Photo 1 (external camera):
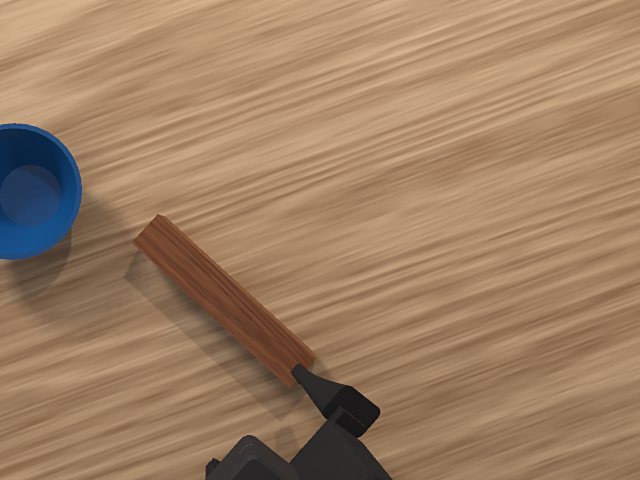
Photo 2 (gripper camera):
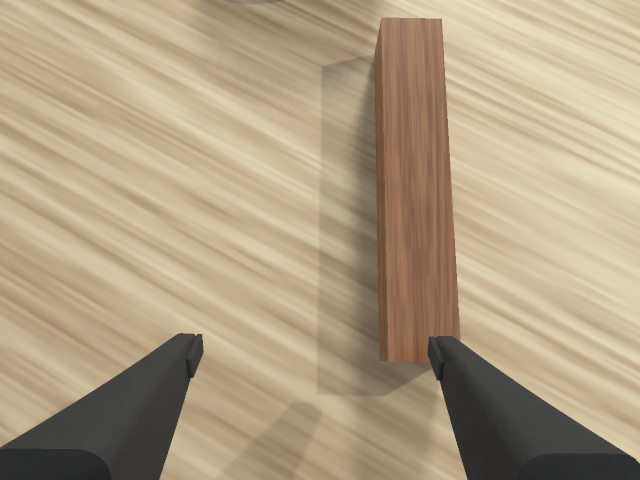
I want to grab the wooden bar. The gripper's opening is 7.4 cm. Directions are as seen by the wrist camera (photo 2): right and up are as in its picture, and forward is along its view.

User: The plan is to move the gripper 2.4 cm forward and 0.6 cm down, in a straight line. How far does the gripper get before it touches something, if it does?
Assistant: About 1.6 cm

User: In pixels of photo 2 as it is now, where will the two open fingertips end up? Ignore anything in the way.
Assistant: [218, 344] and [412, 346]

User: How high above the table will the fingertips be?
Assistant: 1.8 cm
